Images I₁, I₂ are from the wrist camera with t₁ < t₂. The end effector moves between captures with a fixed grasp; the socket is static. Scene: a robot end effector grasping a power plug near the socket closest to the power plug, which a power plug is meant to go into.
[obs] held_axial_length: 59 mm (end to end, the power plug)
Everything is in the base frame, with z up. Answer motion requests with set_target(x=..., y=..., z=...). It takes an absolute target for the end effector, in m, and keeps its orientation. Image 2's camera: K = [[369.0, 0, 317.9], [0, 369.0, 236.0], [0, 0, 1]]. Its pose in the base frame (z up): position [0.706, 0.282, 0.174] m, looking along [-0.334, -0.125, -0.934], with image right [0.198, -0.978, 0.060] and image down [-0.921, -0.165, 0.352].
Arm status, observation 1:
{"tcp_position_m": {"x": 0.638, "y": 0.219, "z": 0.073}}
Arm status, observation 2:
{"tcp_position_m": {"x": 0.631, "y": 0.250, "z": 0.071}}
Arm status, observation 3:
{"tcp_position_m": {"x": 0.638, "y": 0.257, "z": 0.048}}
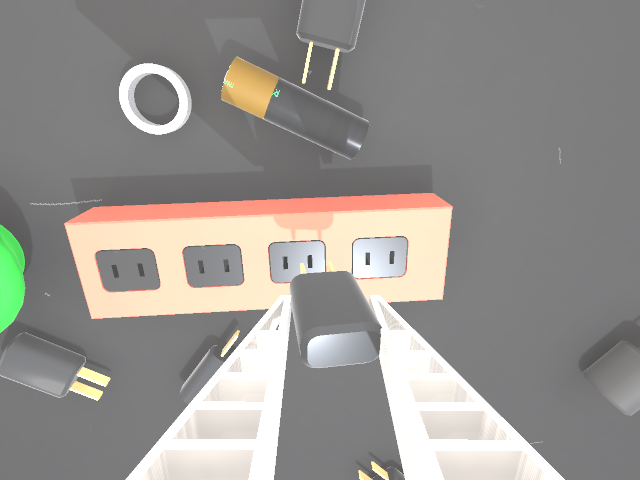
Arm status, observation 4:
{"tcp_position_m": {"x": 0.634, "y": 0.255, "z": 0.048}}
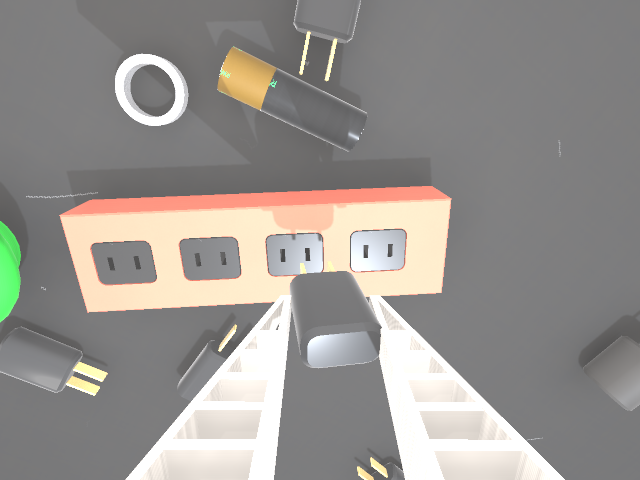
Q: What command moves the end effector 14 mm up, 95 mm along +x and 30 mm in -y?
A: set_target(x=0.729, y=0.225, z=0.062)
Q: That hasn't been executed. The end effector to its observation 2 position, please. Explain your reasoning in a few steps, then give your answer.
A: Now at {"x": 0.634, "y": 0.255, "z": 0.048}
Move by {"x": -0.003, "y": -0.005, "z": 0.023}
x: 0.634 - 0.003 = 0.631
y: 0.255 - 0.005 = 0.250
z: 0.048 + 0.023 = 0.071
Answer: set_target(x=0.631, y=0.250, z=0.071)
